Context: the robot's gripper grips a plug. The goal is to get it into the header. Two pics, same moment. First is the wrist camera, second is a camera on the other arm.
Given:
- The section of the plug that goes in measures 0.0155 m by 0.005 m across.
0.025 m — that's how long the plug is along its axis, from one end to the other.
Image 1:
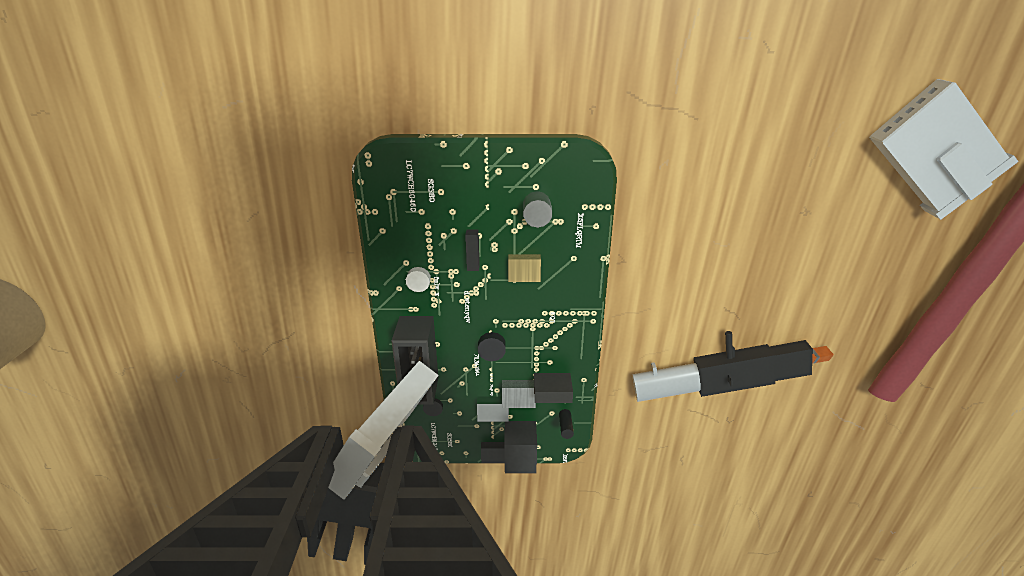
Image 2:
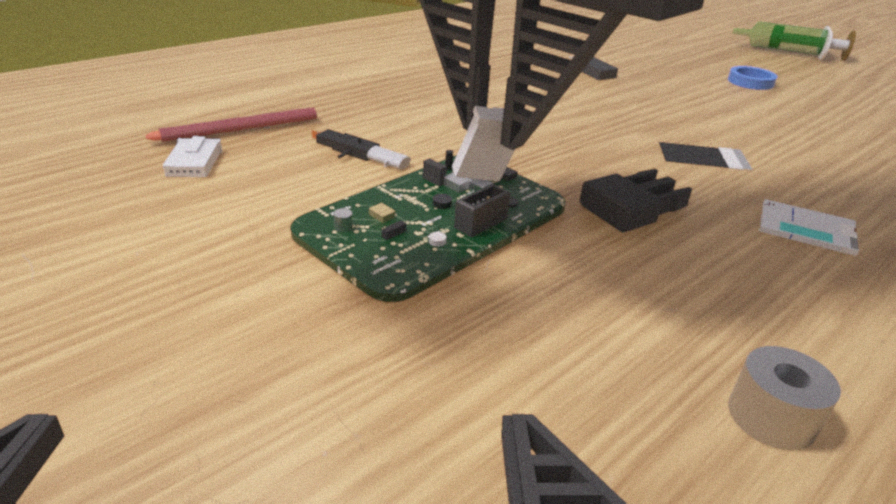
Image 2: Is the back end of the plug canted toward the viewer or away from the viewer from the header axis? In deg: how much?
14° toward
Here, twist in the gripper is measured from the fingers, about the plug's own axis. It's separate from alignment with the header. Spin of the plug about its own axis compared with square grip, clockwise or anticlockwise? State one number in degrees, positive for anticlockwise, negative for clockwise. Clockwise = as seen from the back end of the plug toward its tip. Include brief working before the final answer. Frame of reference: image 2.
Across its tip, its midline runs from (453, 172) to (497, 176)
Square in the fingers, that would run from (459, 181) to (491, 167)
So it's rolled about 31° clockwise
Final answer: -31
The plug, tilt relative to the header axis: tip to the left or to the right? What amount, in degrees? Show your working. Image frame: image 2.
Tip at (475, 174)
20 mm back along its center line: (497, 127)
If it were straight, that would be at (480, 116)
The difference has a component of 18.1 px to the right
At about 3.27 px/mm, that's 18.1 / 3.27 = 5.5 mm
Its back end leans asin(5.5 / 20) = 16° that way, so its tip points to the left
Final answer: 16° left
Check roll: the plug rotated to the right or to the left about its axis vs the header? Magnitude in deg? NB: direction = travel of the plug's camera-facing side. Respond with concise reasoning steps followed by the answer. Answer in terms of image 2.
Across its tip, its midline runs from (453, 172) to (497, 176)
Matched to the header, that would run from (459, 181) to (491, 167)
So it's rolled about 31° to the left
Final answer: 31° left
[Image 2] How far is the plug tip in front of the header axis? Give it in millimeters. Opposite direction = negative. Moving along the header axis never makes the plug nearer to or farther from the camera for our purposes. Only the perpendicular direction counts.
0.8
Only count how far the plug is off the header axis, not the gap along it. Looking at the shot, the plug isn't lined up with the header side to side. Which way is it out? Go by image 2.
Left
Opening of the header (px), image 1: (412, 374)
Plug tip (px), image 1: (415, 387)
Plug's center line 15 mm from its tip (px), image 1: (376, 434)
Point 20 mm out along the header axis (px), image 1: (397, 437)
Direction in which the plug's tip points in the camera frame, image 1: [0.36, -0.45, 0.82]
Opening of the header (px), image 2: (483, 195)
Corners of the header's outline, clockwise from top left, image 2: (461, 200), (493, 185), (505, 191), (473, 206)
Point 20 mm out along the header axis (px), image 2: (489, 140)
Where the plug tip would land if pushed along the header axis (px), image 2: (473, 196)
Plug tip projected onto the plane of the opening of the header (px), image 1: (420, 365)
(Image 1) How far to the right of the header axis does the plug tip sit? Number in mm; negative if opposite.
1.2
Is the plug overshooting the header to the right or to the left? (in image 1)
right
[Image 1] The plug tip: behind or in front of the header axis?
In front
